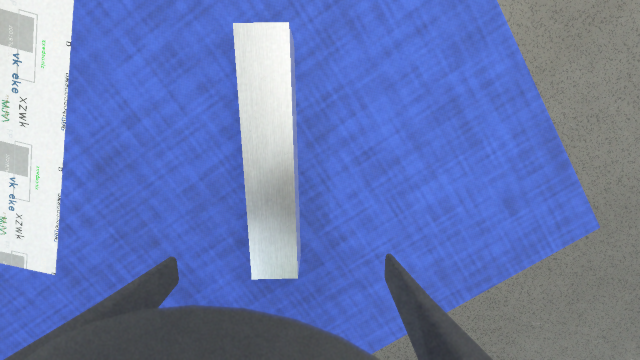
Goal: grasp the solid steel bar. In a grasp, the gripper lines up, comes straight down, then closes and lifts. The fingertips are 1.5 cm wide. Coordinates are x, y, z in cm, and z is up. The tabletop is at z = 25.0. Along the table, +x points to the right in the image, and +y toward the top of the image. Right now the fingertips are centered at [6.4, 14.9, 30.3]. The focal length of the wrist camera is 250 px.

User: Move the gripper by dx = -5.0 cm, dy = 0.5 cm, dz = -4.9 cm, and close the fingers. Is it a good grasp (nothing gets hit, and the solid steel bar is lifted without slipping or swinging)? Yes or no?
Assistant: No

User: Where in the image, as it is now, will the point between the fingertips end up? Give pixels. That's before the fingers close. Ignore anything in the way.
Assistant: [216, 222]

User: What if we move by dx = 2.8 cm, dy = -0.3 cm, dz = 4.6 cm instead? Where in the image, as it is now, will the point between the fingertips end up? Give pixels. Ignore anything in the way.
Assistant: [352, 353]

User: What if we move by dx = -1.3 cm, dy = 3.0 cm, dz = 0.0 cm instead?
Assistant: [252, 209]
